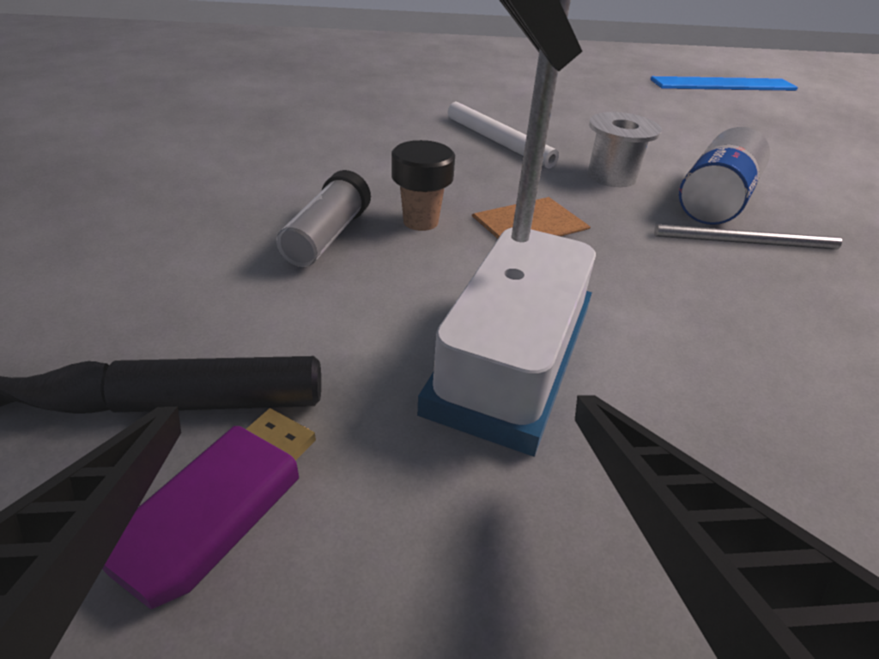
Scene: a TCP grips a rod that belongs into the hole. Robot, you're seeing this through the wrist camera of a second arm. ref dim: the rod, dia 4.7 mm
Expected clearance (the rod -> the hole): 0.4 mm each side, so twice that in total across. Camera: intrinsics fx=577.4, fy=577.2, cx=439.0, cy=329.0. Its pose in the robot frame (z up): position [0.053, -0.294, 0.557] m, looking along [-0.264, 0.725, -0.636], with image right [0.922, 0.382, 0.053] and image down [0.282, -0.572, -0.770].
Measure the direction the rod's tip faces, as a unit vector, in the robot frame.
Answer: [0.00, 0.00, -1.00]
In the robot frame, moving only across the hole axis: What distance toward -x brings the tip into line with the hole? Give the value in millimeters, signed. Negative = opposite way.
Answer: -0.2
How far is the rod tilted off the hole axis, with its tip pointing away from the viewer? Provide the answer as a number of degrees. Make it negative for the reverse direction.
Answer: 0
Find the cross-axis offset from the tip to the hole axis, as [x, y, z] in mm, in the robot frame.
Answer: [0.2, -0.8, 0.0]
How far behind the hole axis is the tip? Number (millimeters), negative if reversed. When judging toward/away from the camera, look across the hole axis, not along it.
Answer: 0.8
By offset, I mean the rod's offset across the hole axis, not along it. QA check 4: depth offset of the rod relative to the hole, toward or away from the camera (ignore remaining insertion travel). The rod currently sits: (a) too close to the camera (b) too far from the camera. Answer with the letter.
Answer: b
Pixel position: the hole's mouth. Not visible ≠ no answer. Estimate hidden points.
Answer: (514,274)
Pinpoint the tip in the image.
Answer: (520,237)
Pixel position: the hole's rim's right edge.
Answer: (524,275)
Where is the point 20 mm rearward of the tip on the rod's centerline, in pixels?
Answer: (531,164)
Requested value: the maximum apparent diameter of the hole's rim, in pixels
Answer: 20
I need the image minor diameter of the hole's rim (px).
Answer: 11
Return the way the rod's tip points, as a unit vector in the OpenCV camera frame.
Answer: [-0.05, 0.77, 0.64]
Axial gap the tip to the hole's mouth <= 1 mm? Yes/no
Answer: no
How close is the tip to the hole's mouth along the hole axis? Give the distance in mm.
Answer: 10.9 mm
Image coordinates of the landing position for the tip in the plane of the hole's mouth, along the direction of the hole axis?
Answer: (514,272)
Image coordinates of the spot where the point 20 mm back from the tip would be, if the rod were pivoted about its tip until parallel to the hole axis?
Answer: (531,164)
